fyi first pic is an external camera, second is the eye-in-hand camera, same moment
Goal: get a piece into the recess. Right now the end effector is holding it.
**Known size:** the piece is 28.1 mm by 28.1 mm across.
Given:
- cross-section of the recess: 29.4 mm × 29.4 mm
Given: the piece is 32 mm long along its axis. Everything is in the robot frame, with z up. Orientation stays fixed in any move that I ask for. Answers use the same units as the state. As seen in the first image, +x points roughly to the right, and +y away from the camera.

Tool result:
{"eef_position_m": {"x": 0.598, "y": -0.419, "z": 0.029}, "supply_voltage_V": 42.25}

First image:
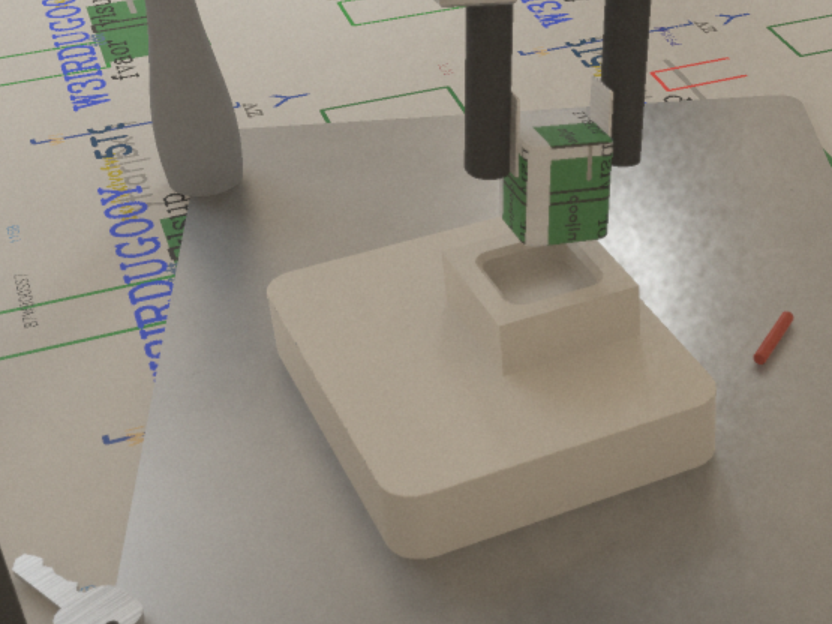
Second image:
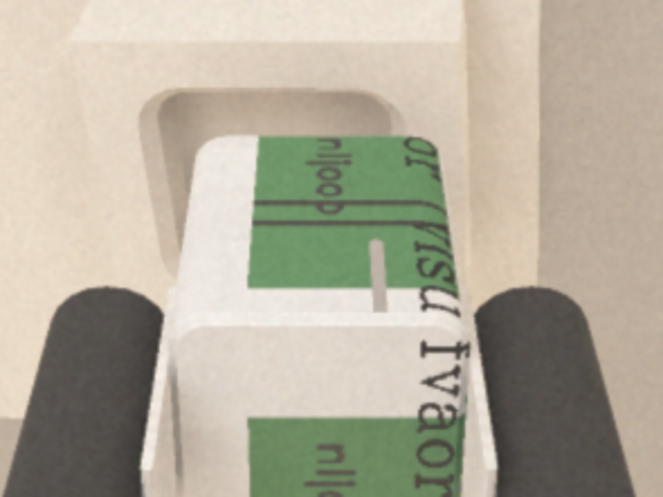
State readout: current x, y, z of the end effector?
{"x": 0.598, "y": -0.419, "z": 0.029}
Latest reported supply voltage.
42.25 V
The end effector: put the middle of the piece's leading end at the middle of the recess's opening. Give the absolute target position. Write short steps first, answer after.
Now at {"x": 0.598, "y": -0.419, "z": 0.029}
Move by {"x": -0.005, "y": -0.006, "z": -0.011}
x: 0.598 - 0.005 = 0.593
y: -0.419 - 0.006 = -0.425
z: 0.029 - 0.011 = 0.018
Answer: {"x": 0.593, "y": -0.425, "z": 0.018}
